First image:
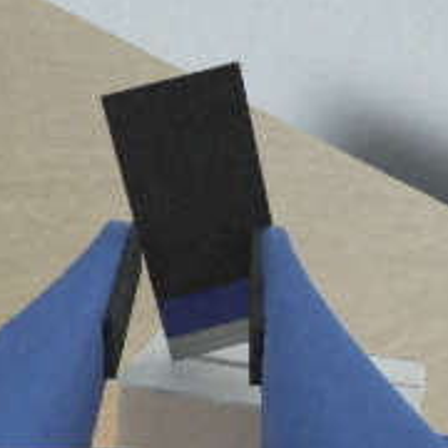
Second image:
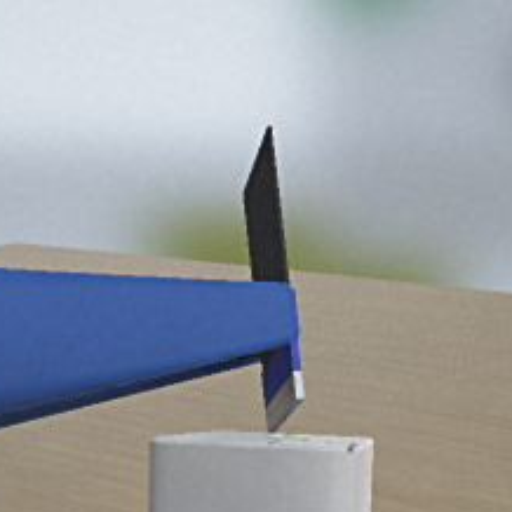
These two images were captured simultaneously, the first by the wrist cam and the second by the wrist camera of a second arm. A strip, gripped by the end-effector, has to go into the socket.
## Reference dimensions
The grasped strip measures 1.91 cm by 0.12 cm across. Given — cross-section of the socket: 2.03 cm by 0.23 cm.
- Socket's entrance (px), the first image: (241, 364)
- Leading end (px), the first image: (233, 344)
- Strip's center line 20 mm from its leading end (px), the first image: (204, 223)
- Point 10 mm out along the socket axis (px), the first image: (246, 302)
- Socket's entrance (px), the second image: (281, 436)
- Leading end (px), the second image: (284, 417)
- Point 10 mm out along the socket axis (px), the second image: (283, 369)
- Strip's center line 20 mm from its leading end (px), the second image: (270, 291)
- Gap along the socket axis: 0.3 cm
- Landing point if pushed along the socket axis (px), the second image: (284, 436)
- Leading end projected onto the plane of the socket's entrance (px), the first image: (231, 362)
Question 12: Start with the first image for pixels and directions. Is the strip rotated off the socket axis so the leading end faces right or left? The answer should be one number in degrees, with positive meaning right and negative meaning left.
15.7
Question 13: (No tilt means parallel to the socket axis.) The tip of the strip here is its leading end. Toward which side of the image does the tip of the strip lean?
Right
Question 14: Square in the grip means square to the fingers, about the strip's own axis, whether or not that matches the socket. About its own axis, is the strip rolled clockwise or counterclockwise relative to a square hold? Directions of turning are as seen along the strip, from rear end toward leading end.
Counterclockwise
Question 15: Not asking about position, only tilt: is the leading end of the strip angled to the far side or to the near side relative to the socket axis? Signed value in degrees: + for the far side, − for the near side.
8.2
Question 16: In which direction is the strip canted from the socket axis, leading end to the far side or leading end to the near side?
Far side
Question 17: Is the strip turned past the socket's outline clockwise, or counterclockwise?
counterclockwise
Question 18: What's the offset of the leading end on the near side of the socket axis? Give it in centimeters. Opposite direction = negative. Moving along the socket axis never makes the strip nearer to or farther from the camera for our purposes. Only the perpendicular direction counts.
0.0
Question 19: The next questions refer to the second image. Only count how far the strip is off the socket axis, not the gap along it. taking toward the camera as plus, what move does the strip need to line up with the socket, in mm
+1 mm
